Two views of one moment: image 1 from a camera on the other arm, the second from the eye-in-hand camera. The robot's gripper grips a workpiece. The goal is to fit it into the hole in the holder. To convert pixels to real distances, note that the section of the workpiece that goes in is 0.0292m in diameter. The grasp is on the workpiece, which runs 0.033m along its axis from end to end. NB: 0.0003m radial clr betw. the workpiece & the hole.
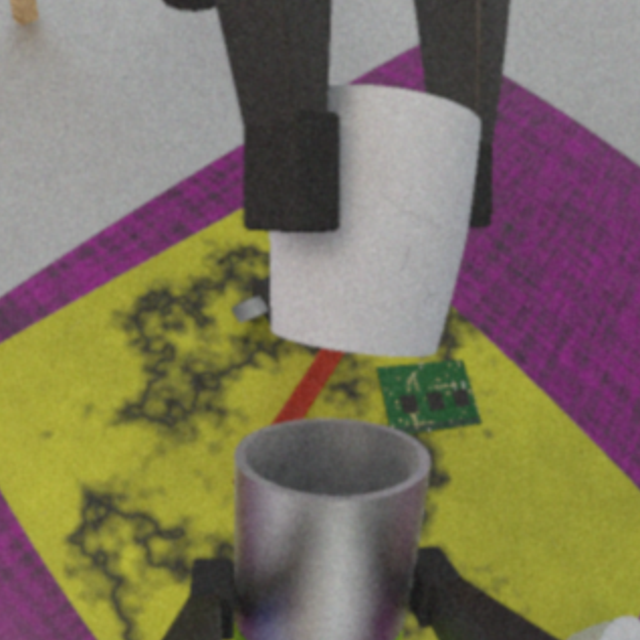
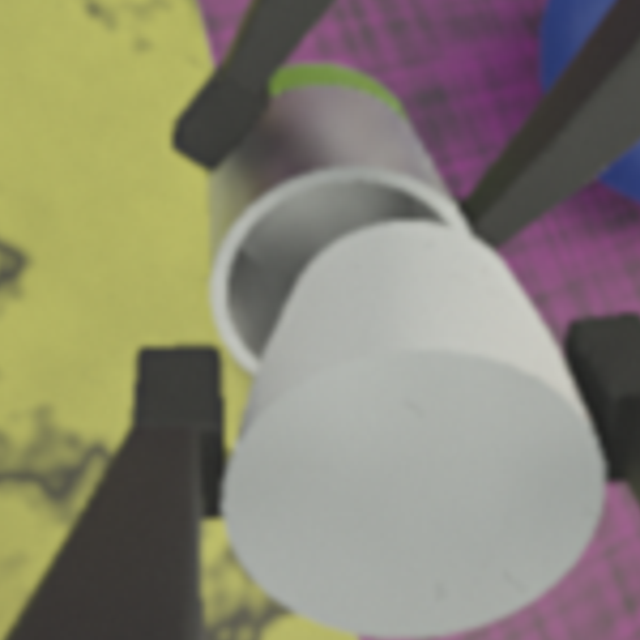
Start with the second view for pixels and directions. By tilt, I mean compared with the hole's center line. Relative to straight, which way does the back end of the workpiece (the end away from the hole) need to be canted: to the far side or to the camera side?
Far side

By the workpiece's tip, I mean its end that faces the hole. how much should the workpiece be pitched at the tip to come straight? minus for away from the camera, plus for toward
+3°

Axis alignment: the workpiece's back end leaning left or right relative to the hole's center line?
Left

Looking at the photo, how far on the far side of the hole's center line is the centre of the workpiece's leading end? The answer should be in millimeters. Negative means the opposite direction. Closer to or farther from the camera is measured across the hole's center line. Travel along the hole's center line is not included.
-4.9
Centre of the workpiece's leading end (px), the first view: [353, 339]
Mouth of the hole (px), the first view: [332, 453]
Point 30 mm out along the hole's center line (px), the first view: [340, 277]
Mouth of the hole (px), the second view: [346, 288]
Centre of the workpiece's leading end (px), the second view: [404, 325]
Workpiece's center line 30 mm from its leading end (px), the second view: [413, 484]
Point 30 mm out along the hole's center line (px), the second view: [382, 415]
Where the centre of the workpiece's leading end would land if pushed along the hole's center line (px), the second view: [374, 243]
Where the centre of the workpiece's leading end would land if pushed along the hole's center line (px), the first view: [345, 471]

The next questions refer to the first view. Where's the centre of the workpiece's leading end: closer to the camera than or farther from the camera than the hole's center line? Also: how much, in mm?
Closer, 6.6 mm

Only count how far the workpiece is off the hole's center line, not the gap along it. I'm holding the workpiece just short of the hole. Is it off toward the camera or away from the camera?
It's off toward the camera.

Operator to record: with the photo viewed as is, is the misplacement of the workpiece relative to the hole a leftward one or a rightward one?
Rightward

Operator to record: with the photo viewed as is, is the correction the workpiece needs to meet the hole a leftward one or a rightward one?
Leftward
